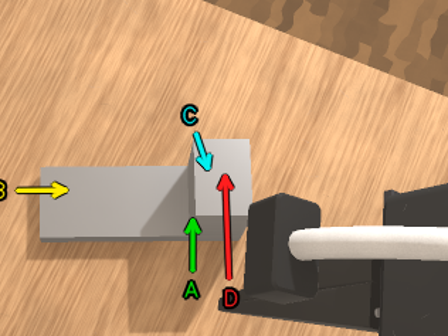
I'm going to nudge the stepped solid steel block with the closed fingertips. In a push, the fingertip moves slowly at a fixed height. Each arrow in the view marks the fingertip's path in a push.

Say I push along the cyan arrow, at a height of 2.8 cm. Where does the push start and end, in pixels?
From (196, 134) to (207, 167)

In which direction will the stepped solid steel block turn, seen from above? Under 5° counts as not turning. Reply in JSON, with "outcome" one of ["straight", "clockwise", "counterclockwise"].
{"outcome": "clockwise"}
